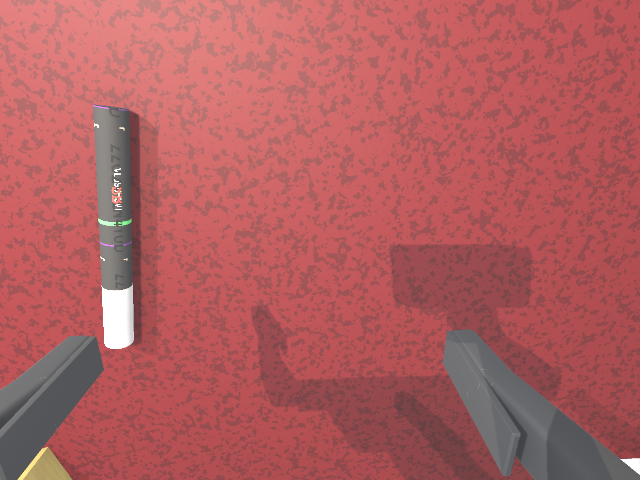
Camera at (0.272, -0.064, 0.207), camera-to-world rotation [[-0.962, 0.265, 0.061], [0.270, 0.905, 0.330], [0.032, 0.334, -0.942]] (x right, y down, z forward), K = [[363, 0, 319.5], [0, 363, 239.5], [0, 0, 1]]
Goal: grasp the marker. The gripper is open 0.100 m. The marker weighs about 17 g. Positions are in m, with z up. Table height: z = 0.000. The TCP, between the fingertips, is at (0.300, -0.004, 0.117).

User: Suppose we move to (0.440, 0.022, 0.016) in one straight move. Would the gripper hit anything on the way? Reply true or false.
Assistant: false

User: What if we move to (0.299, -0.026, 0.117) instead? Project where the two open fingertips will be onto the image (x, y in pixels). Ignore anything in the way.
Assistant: (62, 285) and (432, 281)

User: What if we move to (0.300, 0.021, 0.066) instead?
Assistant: (187, 326) and (411, 322)

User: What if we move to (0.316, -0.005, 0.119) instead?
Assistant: (43, 367) and (391, 360)

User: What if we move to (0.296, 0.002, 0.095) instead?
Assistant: (151, 322) and (433, 318)
